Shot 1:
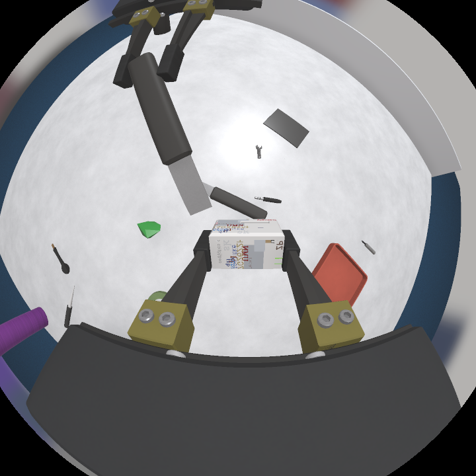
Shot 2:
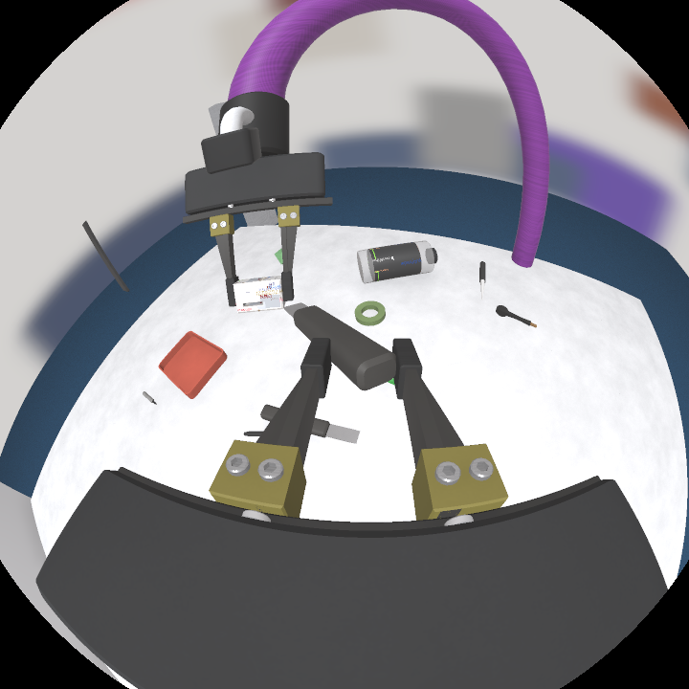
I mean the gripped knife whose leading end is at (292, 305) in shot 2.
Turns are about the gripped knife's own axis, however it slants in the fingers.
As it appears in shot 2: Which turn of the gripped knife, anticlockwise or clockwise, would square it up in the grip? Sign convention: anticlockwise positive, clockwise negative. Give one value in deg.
-6
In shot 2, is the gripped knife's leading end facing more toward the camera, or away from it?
away
